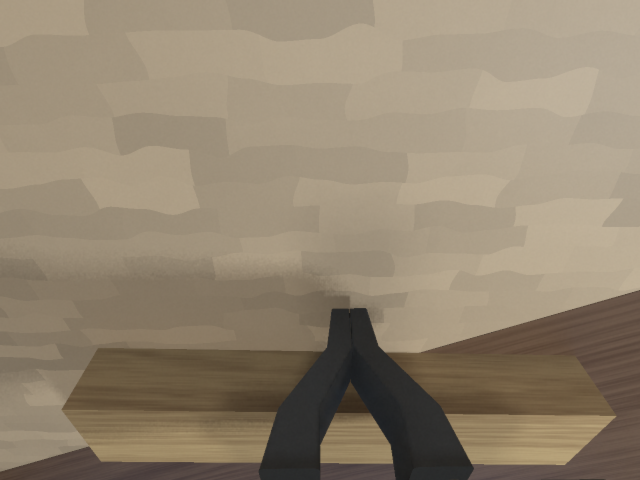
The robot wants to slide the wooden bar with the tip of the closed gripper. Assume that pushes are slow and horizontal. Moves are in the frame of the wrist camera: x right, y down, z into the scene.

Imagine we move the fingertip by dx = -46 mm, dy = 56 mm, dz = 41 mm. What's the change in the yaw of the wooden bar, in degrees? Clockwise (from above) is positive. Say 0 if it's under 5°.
-24
